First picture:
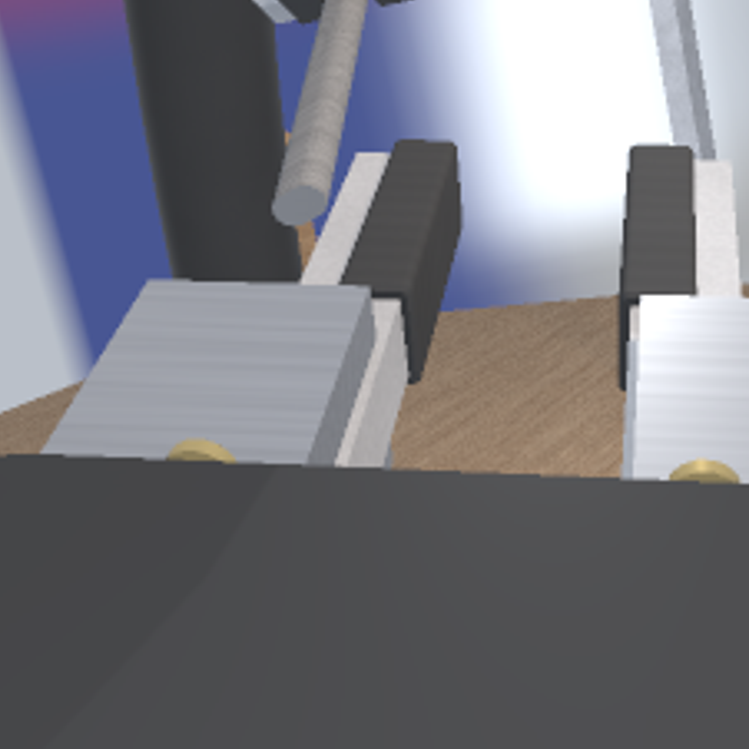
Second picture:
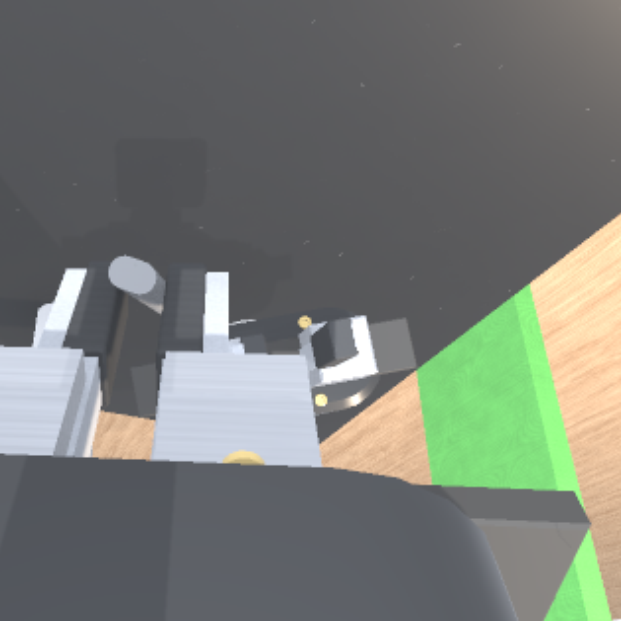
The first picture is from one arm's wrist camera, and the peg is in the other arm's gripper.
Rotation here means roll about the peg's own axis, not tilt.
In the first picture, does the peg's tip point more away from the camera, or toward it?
toward

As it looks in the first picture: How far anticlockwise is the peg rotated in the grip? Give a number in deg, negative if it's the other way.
18.5

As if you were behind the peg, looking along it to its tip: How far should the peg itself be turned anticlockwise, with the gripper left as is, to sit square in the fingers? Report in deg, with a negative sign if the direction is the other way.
18.5

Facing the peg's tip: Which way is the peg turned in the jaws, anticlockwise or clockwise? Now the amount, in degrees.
anticlockwise, 18.5°
